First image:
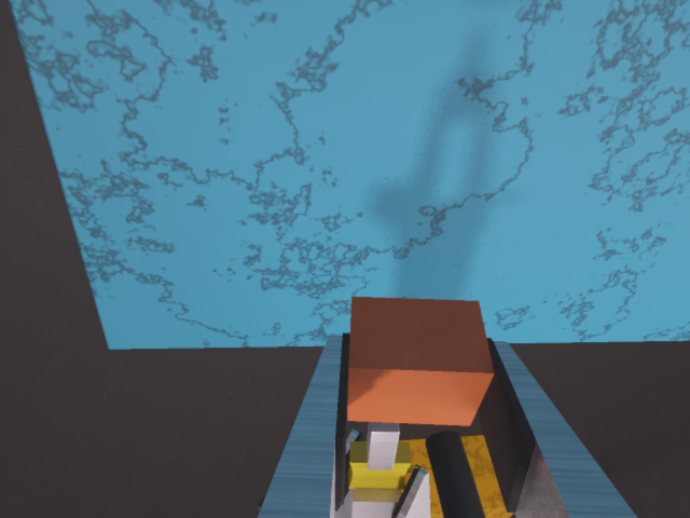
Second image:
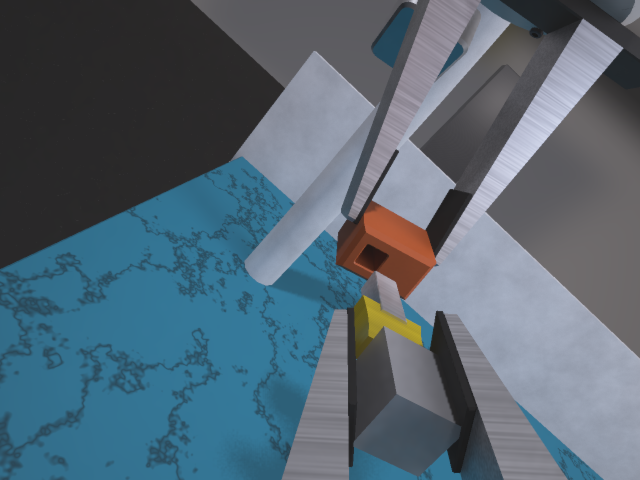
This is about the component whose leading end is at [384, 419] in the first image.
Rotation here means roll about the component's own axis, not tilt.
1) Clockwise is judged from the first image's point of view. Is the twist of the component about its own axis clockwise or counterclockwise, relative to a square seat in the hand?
Counterclockwise

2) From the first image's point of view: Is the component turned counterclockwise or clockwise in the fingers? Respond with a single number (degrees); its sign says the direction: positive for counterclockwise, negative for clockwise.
+30.5
